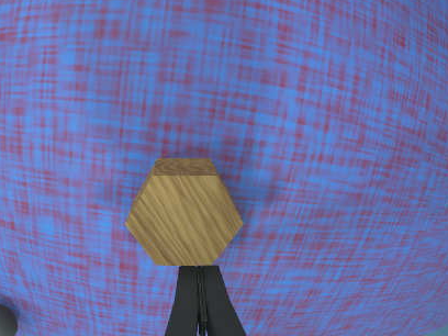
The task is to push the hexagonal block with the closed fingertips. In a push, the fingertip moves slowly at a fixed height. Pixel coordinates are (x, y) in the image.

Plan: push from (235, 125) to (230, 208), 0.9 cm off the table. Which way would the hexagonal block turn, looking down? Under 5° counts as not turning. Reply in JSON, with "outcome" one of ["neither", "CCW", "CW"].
{"outcome": "CW"}
